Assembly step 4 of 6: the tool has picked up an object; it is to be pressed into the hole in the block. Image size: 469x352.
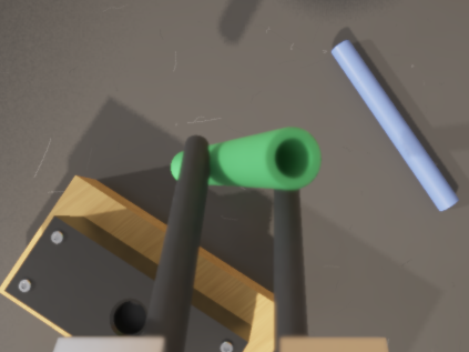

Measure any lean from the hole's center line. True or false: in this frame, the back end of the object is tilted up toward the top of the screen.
False

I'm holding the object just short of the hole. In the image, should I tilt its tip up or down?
Down

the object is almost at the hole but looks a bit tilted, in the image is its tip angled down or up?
its tip is angled up.

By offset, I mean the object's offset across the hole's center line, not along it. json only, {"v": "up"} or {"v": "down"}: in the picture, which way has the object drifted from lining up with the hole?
{"v": "up"}

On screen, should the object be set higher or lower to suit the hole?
lower

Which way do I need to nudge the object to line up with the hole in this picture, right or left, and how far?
Left, 21 mm

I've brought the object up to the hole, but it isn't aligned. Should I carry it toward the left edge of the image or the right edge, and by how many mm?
The left edge, 21 mm

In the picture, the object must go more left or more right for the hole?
More left

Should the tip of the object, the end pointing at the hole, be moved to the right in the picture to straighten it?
Yes

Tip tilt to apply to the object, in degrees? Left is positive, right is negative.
-20°

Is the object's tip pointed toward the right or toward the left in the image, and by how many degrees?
Toward the left, 20°
